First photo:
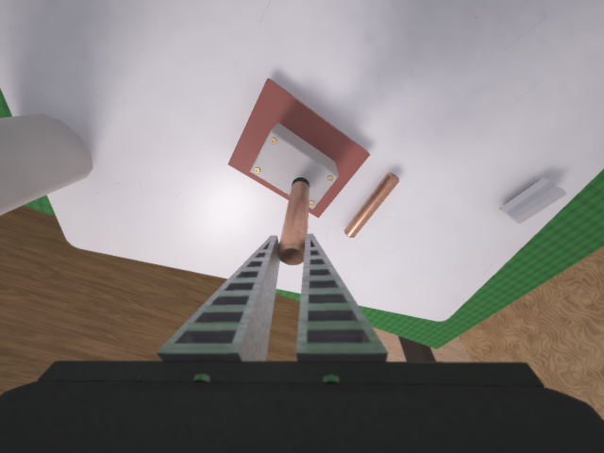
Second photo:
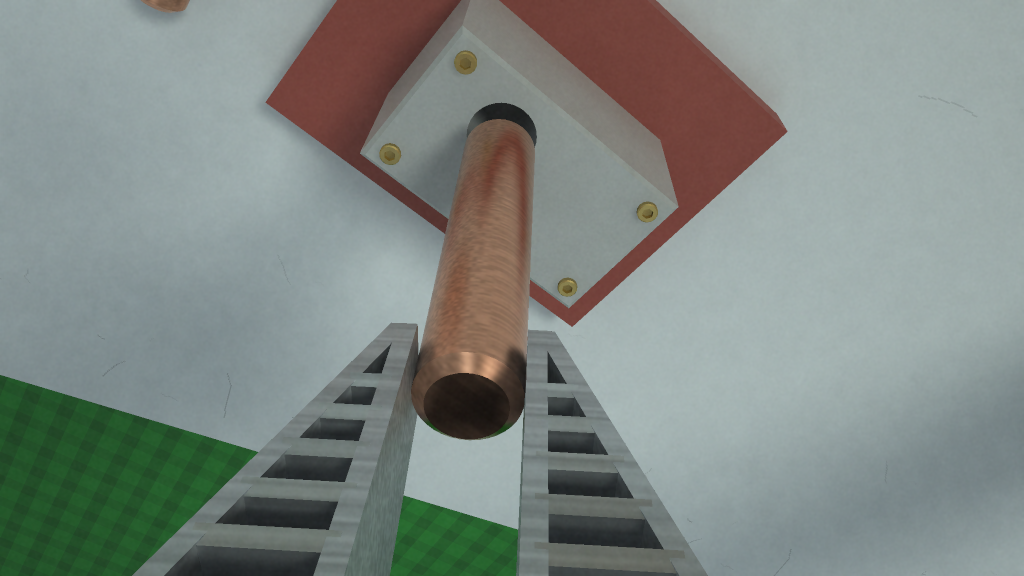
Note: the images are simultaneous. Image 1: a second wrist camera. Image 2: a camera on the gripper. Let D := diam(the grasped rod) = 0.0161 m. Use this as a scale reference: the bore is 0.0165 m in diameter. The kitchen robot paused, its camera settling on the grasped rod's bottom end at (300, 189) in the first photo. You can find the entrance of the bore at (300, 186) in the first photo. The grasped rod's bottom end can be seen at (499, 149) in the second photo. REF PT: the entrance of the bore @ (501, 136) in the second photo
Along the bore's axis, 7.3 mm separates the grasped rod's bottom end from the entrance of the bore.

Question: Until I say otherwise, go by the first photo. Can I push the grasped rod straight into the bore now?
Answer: Yes. It's lined up and straight, so push it straight in.
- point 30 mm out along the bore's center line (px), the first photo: (298, 200)
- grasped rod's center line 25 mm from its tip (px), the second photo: (493, 198)
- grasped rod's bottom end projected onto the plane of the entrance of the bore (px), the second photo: (501, 136)
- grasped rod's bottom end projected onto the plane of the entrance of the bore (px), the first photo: (300, 185)
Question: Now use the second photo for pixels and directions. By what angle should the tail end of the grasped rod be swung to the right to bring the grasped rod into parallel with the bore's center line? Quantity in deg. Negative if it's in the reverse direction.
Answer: 0
